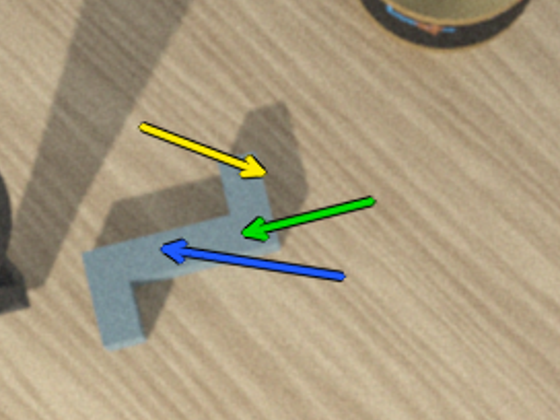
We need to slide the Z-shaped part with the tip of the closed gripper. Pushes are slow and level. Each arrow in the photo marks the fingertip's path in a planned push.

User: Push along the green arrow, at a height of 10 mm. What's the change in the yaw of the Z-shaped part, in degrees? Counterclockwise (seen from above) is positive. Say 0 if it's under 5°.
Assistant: 0
